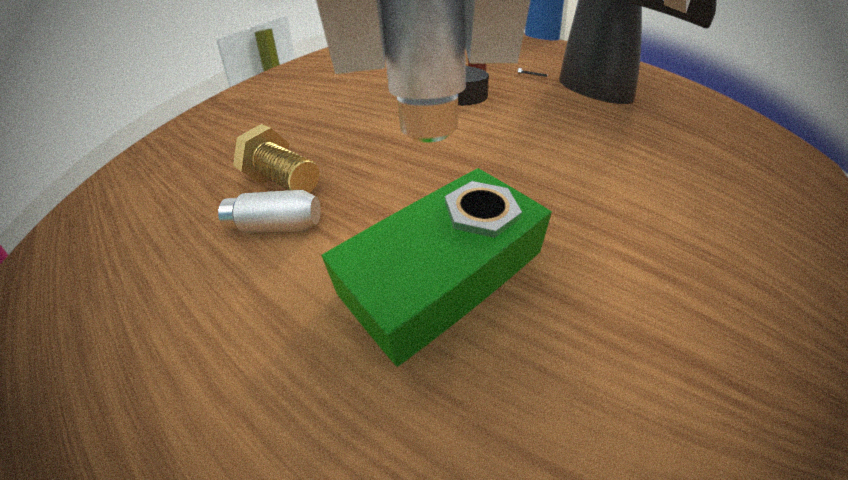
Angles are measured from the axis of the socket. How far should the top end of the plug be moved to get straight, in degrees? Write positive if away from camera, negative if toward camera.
-2°
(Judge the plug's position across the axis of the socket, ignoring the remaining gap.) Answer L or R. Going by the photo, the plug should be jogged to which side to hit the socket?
R
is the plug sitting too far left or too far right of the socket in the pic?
too far left
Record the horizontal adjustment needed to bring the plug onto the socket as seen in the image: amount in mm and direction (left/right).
17.8 mm right
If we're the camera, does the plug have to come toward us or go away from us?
away from us
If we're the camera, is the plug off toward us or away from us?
toward us
